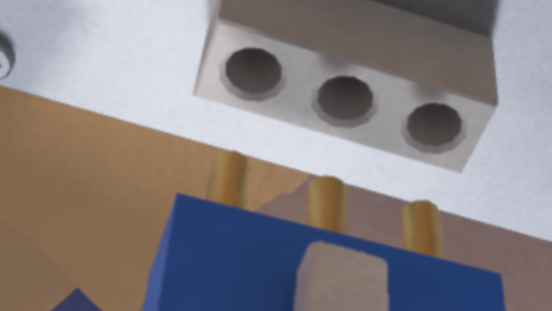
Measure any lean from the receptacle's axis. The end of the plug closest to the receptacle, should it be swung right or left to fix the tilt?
It should be swung right.
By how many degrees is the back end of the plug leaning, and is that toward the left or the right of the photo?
1.9°, toward the right.
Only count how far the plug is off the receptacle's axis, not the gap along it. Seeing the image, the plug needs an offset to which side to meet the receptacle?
The right
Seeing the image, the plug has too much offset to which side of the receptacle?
The left
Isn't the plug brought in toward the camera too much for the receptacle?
No
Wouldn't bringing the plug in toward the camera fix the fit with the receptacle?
Yes
